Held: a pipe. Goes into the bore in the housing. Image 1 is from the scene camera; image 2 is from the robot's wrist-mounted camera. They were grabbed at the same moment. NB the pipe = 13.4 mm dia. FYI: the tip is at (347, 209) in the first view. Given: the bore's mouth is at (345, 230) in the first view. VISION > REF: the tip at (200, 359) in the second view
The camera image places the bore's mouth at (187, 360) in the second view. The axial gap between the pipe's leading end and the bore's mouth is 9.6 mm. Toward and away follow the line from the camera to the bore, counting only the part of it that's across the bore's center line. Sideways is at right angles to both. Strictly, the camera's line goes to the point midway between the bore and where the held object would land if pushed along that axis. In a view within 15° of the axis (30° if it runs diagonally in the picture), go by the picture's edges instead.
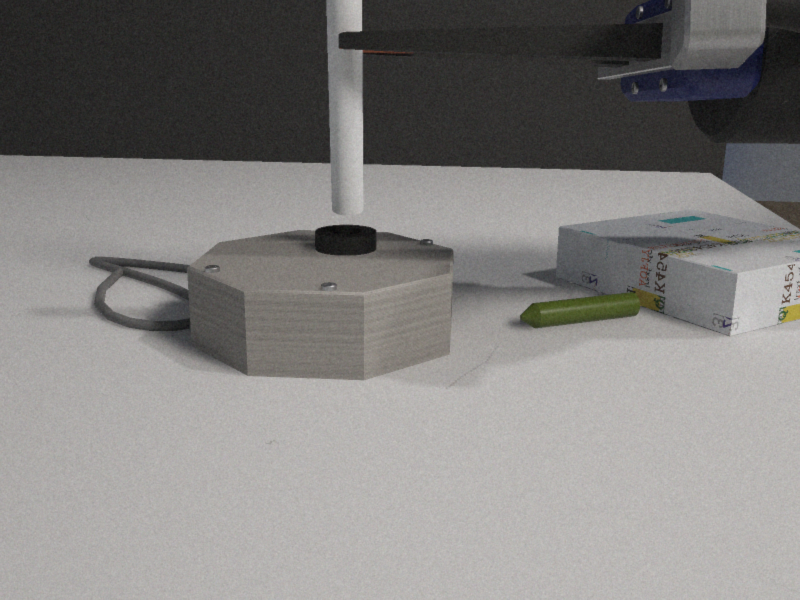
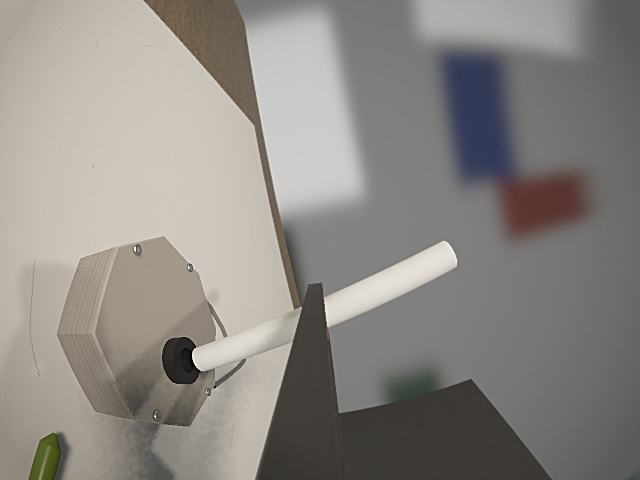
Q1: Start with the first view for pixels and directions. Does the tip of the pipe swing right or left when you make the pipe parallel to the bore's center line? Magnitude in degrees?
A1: left, 1 deg
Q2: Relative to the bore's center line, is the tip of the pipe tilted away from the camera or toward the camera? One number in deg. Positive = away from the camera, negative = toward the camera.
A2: 14
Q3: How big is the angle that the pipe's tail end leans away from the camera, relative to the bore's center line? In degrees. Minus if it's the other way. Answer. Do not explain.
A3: -14
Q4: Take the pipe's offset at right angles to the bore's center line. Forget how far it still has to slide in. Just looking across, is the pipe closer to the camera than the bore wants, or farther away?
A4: closer
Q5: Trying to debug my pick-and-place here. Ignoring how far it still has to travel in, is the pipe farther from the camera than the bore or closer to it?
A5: Closer
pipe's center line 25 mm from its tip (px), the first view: (346, 153)
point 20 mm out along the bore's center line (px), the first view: (345, 184)
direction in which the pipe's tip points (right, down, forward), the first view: [-0.01, 0.87, 0.50]
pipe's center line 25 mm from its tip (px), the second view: (237, 346)
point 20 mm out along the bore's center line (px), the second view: (218, 358)
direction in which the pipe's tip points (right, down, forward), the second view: [-0.90, 0.42, 0.10]
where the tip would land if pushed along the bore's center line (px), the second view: (186, 360)
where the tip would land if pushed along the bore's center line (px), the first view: (347, 231)
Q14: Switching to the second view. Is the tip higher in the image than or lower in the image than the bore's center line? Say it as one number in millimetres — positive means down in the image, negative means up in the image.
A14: -0.3
